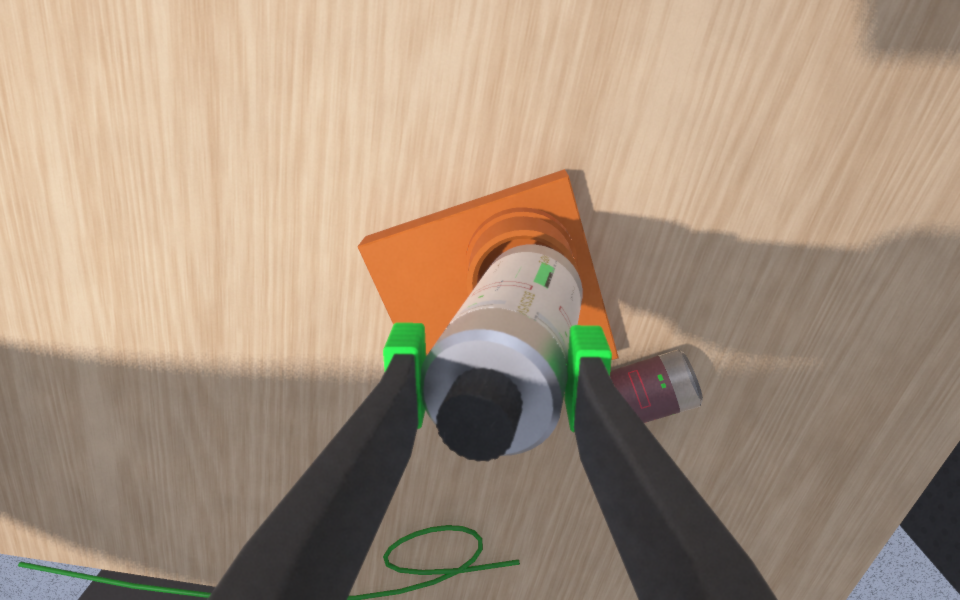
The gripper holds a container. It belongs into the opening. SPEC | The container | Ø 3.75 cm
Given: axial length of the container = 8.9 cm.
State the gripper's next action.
Swing the container's rear end 12° to the right and 3° away from the viewer, pivoting on its leading end. Shift the container 3.9 mm to the left and 4.9 mm away from the viewer. Then guide it straight in.
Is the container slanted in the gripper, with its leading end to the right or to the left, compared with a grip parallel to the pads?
Right
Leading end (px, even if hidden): [533, 290]
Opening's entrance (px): [522, 284]
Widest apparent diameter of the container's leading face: 87 px
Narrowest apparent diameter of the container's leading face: 80 px
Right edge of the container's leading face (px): [577, 287]
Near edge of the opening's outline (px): [517, 240]
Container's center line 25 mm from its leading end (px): [522, 316]
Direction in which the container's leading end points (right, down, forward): [0.25, -0.38, 0.89]
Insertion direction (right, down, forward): [0.04, -0.41, 0.91]
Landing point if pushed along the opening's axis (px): [530, 272]
